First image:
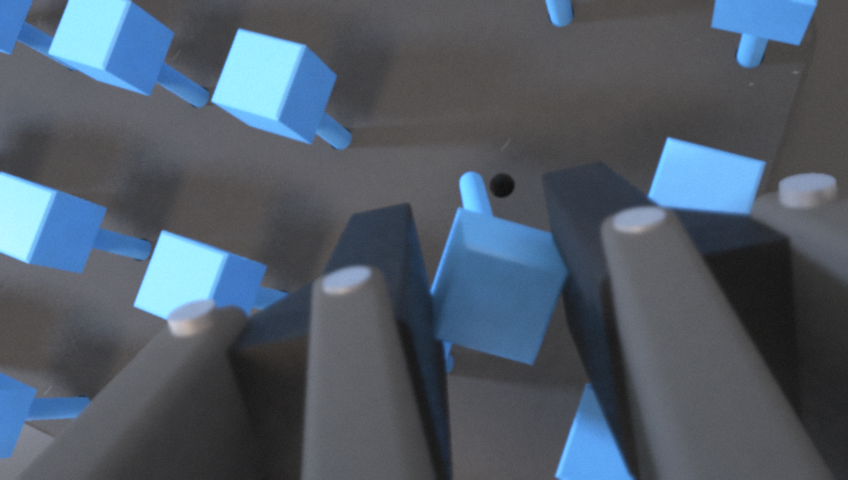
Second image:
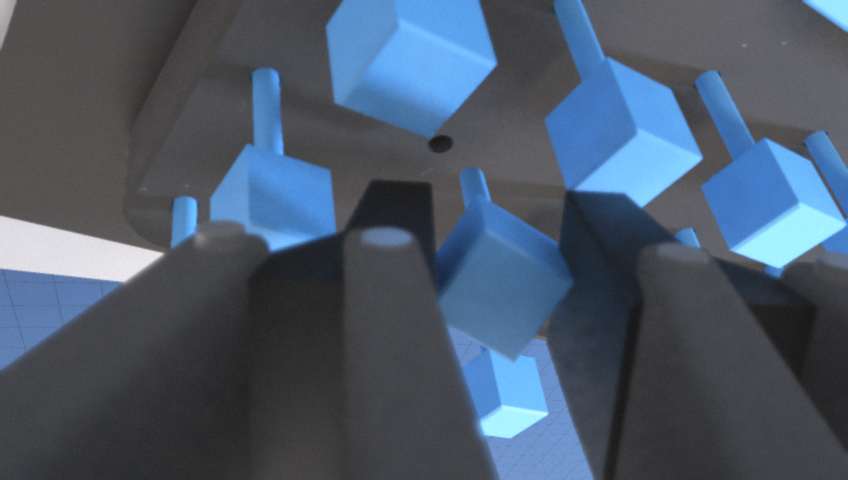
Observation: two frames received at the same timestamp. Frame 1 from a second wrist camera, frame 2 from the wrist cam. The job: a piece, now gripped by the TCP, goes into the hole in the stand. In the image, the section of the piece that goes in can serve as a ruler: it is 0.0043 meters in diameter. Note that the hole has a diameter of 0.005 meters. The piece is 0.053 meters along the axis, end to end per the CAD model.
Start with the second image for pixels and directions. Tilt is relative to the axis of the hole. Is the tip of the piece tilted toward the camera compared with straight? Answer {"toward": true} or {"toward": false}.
{"toward": false}

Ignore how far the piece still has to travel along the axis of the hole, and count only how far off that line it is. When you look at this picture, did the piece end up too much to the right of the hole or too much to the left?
right

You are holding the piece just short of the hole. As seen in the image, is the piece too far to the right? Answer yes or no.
Yes
